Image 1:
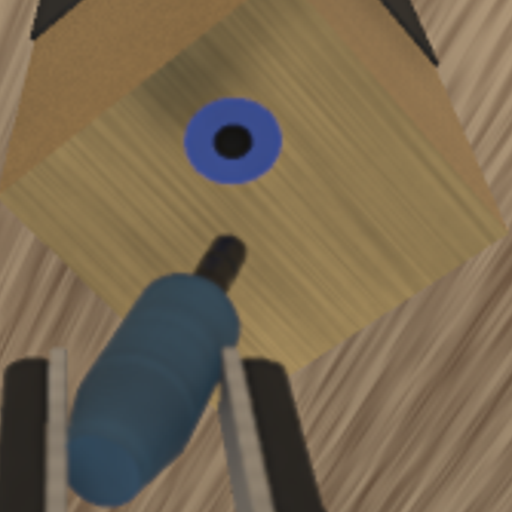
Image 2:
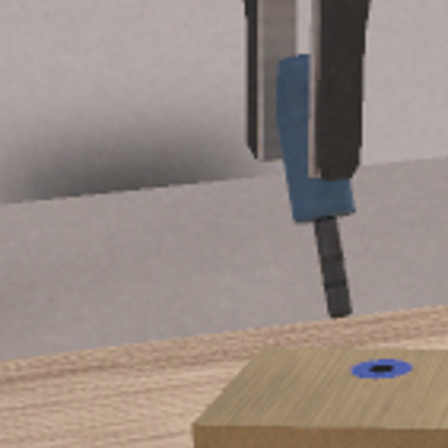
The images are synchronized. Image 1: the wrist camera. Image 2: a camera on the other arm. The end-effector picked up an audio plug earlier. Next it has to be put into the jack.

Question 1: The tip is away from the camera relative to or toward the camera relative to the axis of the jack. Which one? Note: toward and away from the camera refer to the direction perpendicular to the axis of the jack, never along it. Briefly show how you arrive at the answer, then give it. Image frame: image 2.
Image 2: tip at (341, 317), jack at (381, 369)
Image 1: tip at (230, 249), jack at (232, 141)
Let g be the gap along the axis, d the offset away from image 2's camera, and s the offset to the right in image 2
s ≈ -5.4 mm
In image 2 it looks 7.6 mm out along the axis: 0.95 g + 0.3 d = 7.6
In image 1 it looks 9.7 mm out along the axis: 0.45 g - 0.61 d - 0.66 s = 9.7
Solving: g = 9.1 mm, d = -3.4 mm
Answer: toward
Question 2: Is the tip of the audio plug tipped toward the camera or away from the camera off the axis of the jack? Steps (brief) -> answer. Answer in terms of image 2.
If it were straight, the audio plug would be seen about 75° from end-on
It's seen about 91° from end-on
Its back end leans 91 - 75 = 16° away from the camera, so its tip points toward the camera
Answer: toward
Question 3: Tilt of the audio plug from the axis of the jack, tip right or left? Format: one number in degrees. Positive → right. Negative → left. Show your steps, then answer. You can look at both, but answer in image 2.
Tip at (341, 317)
30 mm back along its center line: (305, 100)
If it were straight, that would be at (327, 96)
The difference has a component of 24.3 px left
At about 7.35 px/mm, that's 24.3 / 7.35 = 3.3 mm
Its back end leans asin(3.3 / 30) = 6° that way, so its tip points right
Answer: 6
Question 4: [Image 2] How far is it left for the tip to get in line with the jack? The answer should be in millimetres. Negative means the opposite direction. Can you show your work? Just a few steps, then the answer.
Tip at (341, 317), jack at (381, 369)
Gap along the axis ≈ 9.1 mm
Pushed straight in, it lands at (344, 378)
Its miss has a component of 36.8 px left
Scale that way ≈ 6.81 px/mm
Offset = 36.8 / 6.81 = 5.4 mm
Answer: -5.4
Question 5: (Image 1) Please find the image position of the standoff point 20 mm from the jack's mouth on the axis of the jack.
(242, 250)
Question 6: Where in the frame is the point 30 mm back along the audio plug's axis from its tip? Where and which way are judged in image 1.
(125, 427)
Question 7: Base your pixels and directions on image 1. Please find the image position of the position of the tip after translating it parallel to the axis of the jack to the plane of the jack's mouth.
(226, 200)
